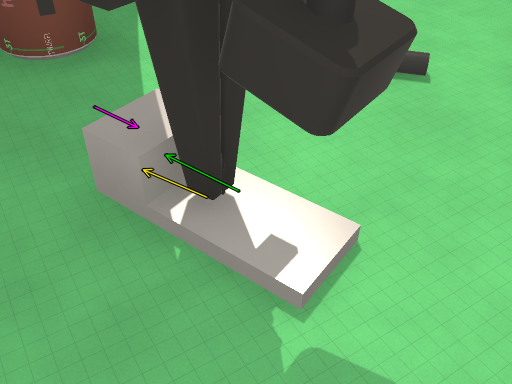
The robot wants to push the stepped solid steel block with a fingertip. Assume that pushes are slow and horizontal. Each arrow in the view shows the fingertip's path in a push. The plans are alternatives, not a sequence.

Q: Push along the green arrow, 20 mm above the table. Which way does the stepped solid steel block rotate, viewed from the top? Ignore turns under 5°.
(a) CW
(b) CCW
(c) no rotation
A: c

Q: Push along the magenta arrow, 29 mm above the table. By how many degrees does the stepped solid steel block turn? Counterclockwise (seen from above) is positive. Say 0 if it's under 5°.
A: 0
